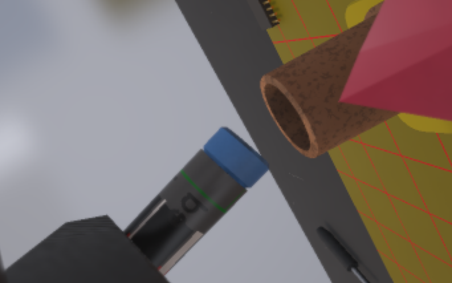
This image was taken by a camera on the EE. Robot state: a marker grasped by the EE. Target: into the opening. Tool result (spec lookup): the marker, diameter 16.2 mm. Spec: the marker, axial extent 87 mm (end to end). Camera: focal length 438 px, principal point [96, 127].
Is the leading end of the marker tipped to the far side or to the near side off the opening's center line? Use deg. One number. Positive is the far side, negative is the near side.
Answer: -7
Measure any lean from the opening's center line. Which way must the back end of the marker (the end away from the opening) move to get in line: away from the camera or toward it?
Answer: Toward it
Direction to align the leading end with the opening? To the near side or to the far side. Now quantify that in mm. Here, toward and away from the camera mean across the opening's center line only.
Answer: far side, 1 mm
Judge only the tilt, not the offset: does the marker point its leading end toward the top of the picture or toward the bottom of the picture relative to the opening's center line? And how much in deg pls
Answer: up, 18°
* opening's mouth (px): [286, 117]
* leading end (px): [247, 145]
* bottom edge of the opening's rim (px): [307, 150]
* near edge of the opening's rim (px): [296, 111]
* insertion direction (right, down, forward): [0.87, -0.48, -0.09]
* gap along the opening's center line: 12 mm
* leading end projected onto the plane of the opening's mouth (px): [290, 122]
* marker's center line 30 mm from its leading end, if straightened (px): [146, 199]
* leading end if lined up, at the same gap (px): [243, 139]
